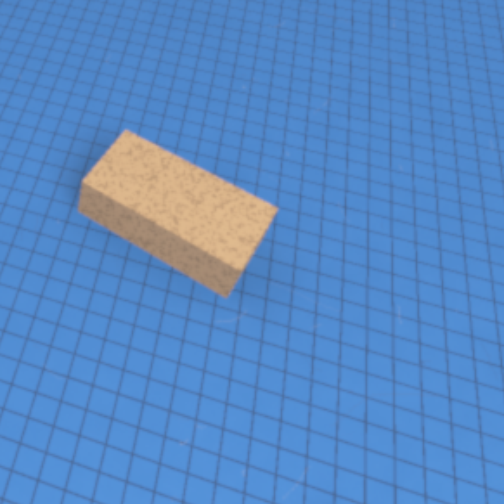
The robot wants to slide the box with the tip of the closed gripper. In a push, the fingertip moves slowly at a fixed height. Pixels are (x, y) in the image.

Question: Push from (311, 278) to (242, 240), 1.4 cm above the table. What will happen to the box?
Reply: It slides along with almost no turn.
